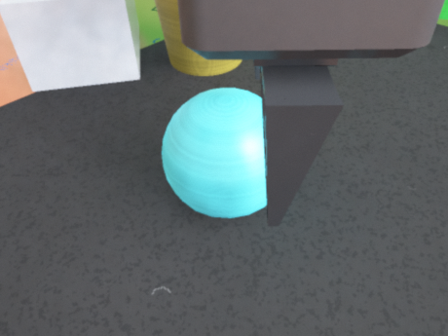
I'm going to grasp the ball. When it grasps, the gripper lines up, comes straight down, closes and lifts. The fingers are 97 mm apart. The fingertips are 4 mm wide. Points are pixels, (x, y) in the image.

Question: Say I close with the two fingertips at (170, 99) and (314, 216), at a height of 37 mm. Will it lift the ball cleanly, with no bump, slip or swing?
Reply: Yes.
